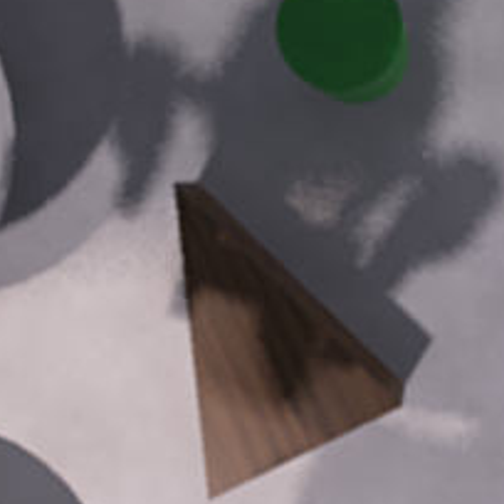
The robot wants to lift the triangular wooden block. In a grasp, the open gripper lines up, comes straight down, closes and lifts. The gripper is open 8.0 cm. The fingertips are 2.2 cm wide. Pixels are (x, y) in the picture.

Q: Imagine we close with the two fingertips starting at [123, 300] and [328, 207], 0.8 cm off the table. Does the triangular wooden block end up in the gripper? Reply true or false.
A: true
